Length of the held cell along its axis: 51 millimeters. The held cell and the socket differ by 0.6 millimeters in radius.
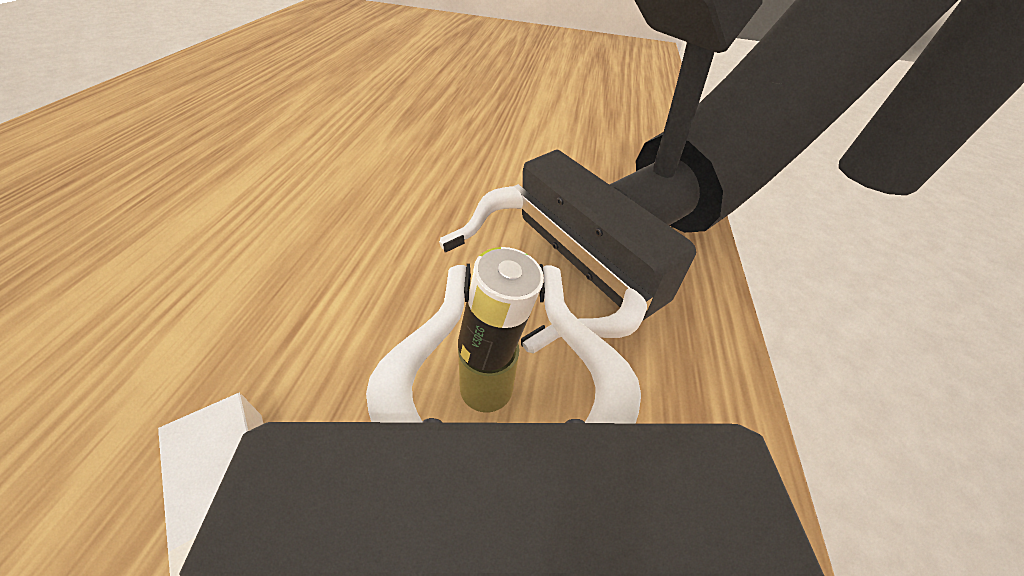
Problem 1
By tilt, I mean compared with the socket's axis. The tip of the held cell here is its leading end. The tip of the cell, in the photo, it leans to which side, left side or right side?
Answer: left
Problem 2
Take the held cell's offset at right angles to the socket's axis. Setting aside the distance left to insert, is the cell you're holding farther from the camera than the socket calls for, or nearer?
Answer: Nearer
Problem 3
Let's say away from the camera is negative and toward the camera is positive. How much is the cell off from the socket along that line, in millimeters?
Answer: +6.3 mm
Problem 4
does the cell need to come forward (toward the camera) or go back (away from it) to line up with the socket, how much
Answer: back, 6.3 mm
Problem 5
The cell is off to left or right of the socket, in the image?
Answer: Left
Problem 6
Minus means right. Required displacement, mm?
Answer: -1.4 mm
